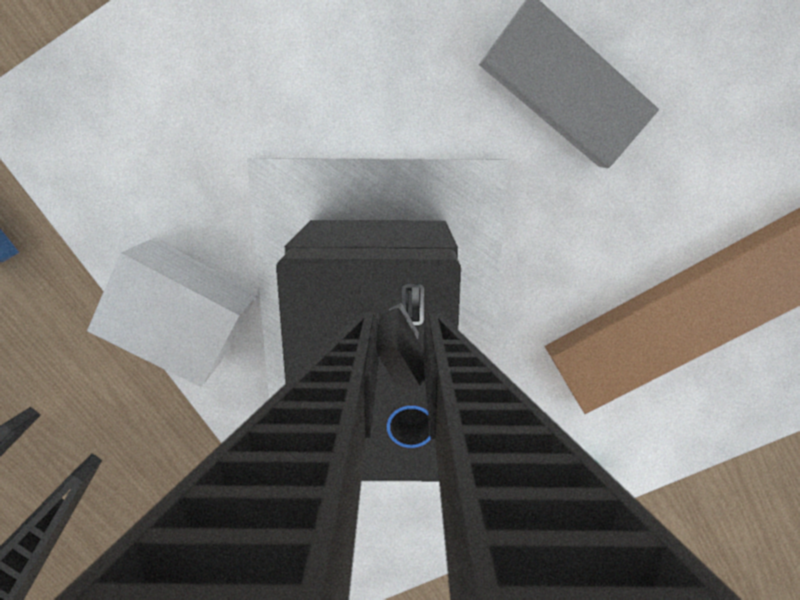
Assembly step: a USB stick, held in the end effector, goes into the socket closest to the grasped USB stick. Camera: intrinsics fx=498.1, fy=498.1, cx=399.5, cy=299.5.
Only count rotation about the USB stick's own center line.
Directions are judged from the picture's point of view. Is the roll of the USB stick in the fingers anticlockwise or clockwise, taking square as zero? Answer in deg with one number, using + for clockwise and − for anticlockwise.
-29.0

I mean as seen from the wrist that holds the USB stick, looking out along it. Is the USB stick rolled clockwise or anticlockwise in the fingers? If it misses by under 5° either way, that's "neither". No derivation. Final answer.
Anticlockwise

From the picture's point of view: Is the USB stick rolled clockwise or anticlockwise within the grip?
Anticlockwise

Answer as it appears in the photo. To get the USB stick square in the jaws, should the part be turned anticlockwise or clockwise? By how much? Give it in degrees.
29.0° clockwise

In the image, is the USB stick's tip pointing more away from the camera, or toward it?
Away
